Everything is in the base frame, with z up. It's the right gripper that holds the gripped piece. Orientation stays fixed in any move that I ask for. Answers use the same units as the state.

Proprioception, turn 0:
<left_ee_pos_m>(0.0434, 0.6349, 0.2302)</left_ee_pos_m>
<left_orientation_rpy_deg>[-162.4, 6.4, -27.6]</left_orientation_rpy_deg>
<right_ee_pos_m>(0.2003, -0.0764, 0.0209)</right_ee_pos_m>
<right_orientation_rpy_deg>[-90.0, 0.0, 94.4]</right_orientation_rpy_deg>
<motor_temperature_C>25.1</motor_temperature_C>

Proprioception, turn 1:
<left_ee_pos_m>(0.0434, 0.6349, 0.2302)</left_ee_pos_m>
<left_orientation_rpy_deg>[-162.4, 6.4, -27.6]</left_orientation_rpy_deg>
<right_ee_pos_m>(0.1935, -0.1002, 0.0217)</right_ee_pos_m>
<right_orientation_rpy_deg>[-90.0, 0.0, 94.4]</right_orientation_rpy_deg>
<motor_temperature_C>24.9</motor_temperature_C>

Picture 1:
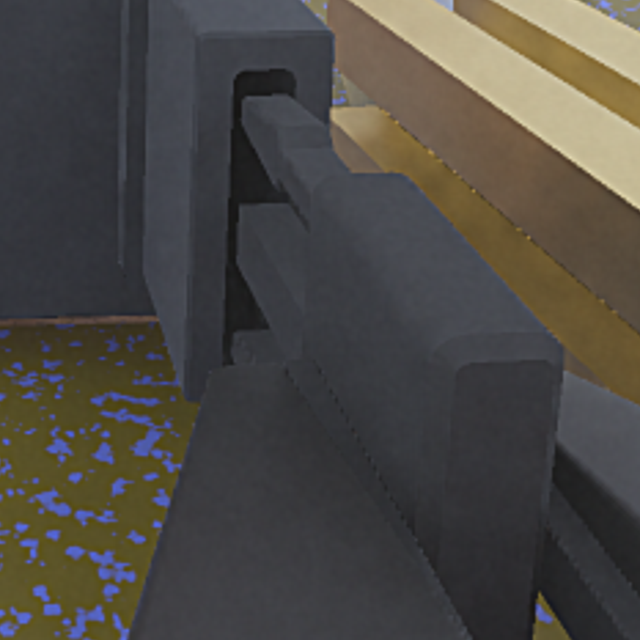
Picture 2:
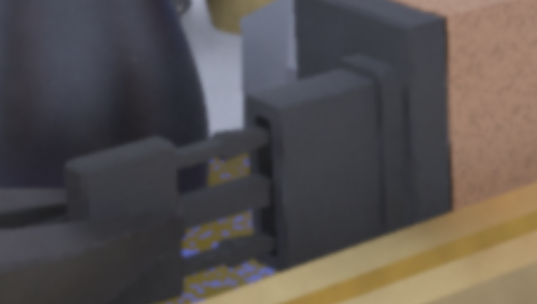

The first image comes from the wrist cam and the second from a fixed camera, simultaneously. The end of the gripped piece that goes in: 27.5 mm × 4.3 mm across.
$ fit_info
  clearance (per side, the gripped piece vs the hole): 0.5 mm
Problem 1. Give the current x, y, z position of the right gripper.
(0.1935, -0.1002, 0.0217)
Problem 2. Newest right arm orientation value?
[-90.0, 0.0, 94.4]
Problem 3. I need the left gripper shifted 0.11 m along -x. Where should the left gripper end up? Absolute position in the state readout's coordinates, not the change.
(-0.0666, 0.6349, 0.2302)
